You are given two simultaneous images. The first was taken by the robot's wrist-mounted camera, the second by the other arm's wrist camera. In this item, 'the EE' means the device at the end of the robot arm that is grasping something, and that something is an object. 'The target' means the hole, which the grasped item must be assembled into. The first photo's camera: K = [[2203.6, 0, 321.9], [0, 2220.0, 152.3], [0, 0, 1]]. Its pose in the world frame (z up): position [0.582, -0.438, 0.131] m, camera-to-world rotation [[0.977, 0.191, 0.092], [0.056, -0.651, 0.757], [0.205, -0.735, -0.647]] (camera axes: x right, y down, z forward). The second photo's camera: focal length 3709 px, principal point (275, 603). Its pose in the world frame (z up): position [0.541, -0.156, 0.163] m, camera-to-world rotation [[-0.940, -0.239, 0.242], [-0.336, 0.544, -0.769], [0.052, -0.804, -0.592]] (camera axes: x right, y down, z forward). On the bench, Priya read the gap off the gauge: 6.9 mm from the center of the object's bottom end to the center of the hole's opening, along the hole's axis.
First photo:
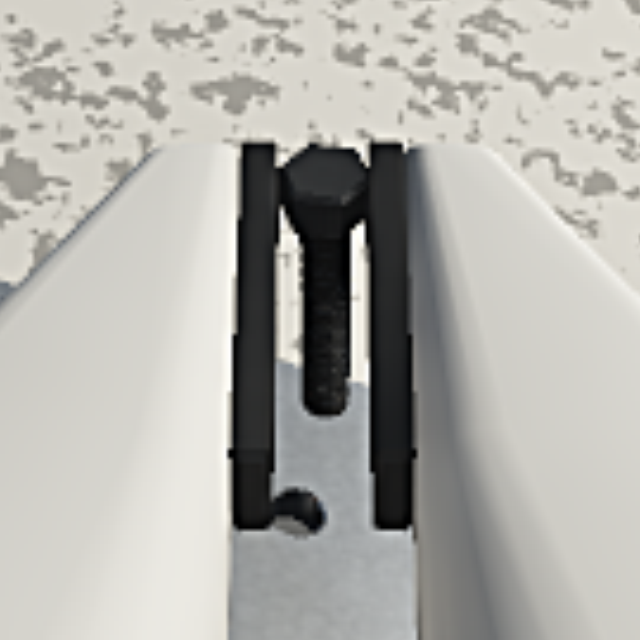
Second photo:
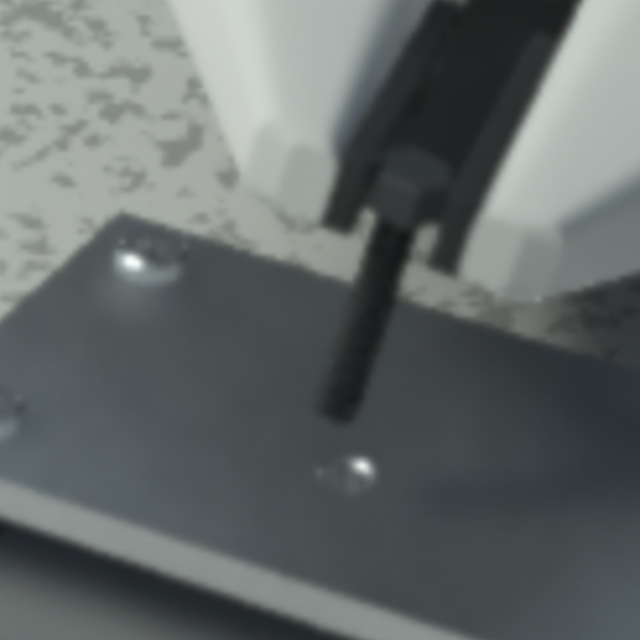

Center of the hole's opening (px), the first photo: (296, 512)
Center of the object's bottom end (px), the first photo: (325, 401)
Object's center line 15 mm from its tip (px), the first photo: (325, 222)
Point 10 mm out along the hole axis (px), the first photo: (330, 404)
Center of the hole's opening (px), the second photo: (345, 476)
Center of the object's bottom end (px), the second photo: (334, 411)
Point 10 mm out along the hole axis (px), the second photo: (355, 347)
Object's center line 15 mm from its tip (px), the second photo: (398, 220)
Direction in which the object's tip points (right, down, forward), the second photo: [-0.25, 0.75, 0.61]
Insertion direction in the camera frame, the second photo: [-0.05, 0.80, 0.59]
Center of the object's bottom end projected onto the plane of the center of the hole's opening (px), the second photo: (327, 500)
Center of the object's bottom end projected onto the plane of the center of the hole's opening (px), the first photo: (302, 474)
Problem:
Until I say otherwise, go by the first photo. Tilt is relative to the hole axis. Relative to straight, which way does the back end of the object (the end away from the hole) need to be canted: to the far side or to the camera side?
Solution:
Far side
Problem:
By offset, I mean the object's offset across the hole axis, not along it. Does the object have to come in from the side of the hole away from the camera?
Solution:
Yes
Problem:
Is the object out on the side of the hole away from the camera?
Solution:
Yes
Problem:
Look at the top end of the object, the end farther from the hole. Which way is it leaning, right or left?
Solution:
Left
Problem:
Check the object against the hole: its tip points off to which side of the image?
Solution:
Right
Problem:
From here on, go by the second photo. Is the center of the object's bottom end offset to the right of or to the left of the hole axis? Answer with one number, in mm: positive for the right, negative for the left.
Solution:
-1.0
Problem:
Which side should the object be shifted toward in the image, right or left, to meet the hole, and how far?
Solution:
Right, 1.0 mm
